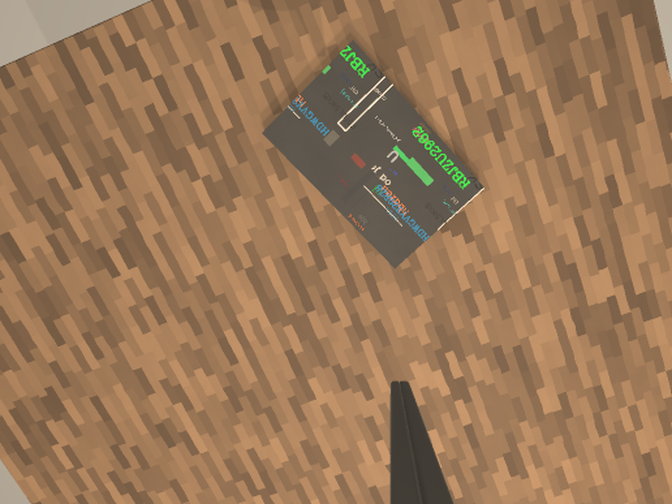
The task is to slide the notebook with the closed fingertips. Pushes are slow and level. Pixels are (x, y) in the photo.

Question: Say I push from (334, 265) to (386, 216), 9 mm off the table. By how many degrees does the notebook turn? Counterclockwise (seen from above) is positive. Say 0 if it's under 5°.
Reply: 13
